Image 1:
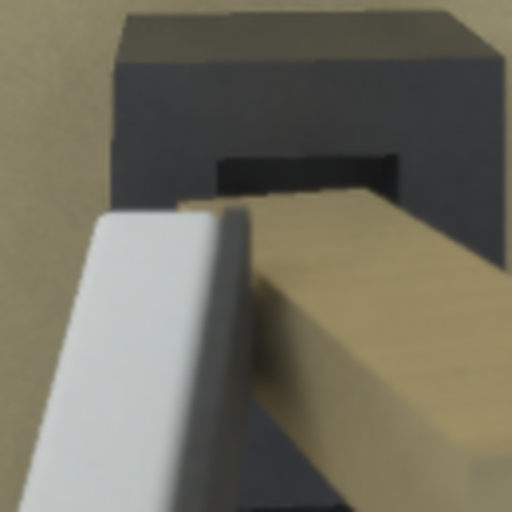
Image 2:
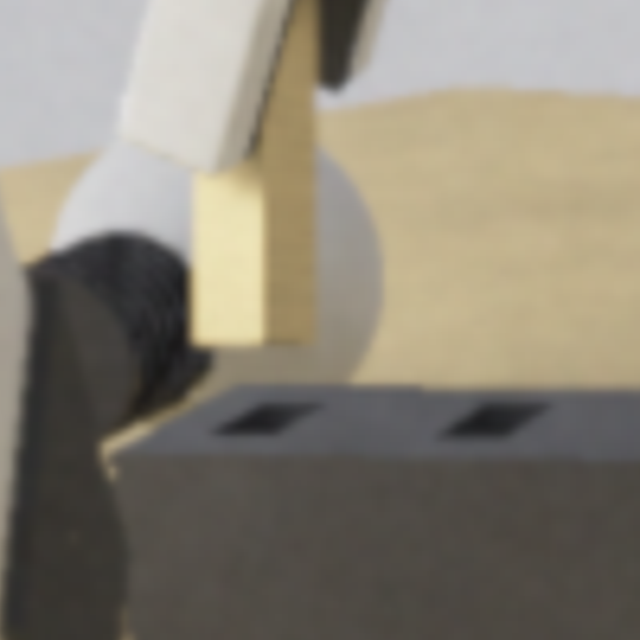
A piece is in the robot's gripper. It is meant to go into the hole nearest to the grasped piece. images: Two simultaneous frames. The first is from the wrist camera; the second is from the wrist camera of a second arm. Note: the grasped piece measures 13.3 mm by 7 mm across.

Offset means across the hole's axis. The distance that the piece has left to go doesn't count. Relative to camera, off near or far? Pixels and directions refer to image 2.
Near
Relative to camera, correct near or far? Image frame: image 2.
Far
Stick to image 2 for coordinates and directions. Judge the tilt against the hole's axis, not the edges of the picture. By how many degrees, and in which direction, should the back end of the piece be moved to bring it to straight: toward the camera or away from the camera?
12°, toward the camera
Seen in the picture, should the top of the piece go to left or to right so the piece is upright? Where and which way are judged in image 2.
left
